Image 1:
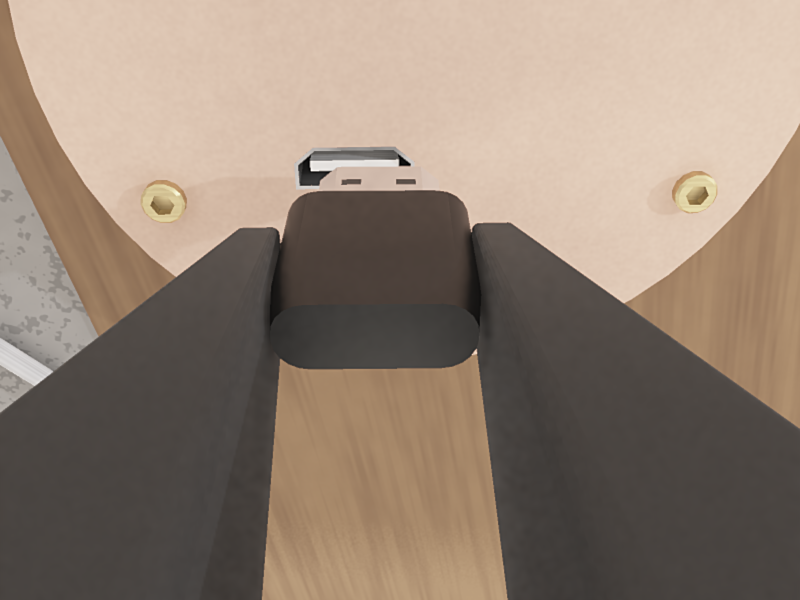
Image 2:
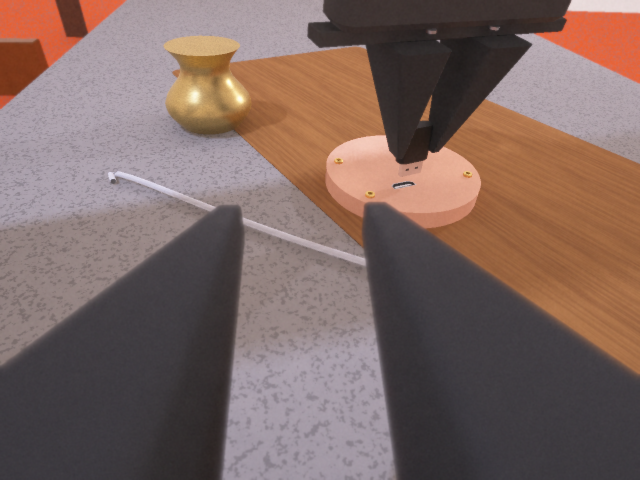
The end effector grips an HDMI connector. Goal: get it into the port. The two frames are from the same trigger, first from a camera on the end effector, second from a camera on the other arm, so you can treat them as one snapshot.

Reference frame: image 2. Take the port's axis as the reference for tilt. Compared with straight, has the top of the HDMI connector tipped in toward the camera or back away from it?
It has tipped 1.6 degrees in toward the camera.
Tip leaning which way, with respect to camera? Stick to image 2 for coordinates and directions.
Away from the camera.
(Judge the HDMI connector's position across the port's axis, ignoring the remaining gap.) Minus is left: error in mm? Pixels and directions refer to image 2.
1.8 mm
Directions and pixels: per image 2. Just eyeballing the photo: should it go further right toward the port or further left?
It should go further left.
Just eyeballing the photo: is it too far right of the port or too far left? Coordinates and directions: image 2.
It's too far right.
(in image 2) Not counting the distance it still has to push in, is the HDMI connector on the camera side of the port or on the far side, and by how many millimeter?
On the far side, 2.7 mm.
